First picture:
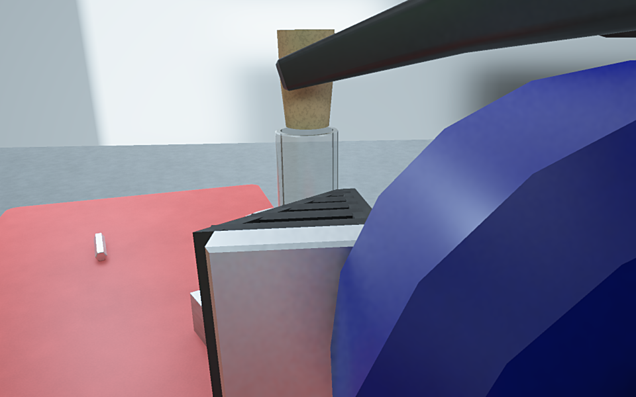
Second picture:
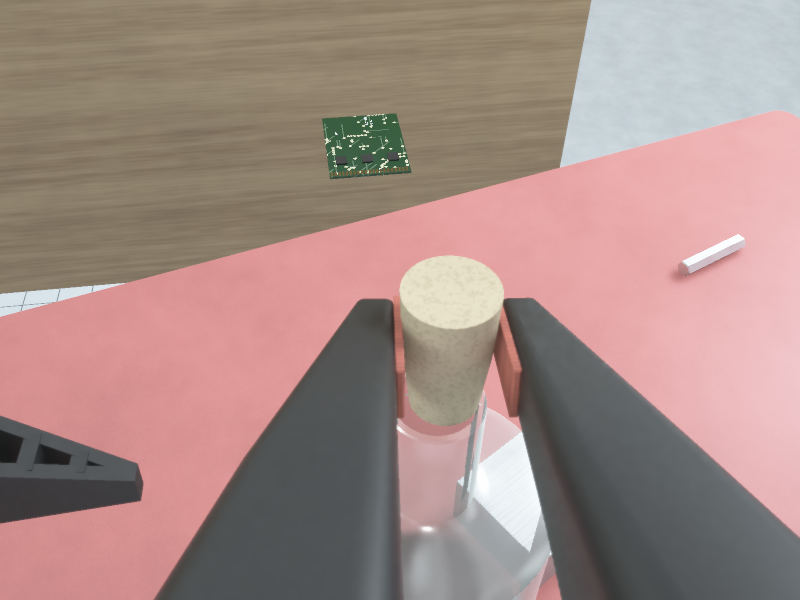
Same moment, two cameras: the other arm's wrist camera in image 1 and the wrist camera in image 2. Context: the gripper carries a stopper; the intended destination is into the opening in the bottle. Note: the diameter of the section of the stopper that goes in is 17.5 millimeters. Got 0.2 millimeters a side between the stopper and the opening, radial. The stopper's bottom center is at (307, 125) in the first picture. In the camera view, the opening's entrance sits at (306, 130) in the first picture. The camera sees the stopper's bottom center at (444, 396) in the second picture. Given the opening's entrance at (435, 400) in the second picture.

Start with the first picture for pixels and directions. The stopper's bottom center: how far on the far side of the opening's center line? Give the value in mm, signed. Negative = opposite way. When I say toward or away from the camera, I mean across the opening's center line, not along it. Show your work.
The first picture: bottom at (307, 125), opening at (306, 130)
The second picture: bottom at (444, 396), opening at (435, 400)
Let g be the gap along the axis, d the offset away from the first picture's camera, and s the offset to the right in the first picture
s ≈ 0.2 mm
In the first picture it looks 1.5 mm out along the axis: 0.98 g + 0.18 d = 1.5
In the second picture it looks 1.6 mm across the axis (right is positive): 0.98 d + 0.22 s = 1.6
Solving: g = 1.2 mm, d = 1.6 mm
Answer: 1.6

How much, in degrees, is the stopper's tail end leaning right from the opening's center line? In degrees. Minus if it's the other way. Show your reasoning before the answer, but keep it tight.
Bottom at (307, 125)
30 mm back along its center line: (305, 32)
If it were straight, that would be at (305, 32)
The difference has a component of 0.1 px right
At about 3.13 px/mm, that's 0.1 / 3.13 = 0.0 mm
Its tail end leans asin(0.0 / 30) = 0° that way
Answer: 0
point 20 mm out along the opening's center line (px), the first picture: (305, 68)
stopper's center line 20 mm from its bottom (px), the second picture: (448, 331)
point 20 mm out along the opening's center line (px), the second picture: (440, 335)
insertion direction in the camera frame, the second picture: [-0.01, 0.71, 0.70]
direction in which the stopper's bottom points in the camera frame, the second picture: [0.00, 0.71, 0.71]
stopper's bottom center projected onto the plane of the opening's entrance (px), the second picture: (443, 400)
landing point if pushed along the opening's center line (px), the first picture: (307, 129)
